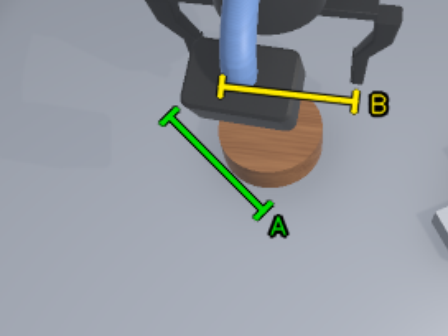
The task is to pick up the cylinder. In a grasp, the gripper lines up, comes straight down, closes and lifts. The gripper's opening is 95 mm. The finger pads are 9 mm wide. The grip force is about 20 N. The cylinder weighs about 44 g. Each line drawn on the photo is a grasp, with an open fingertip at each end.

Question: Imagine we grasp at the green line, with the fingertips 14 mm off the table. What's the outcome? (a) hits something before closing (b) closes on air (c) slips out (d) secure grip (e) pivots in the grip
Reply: b
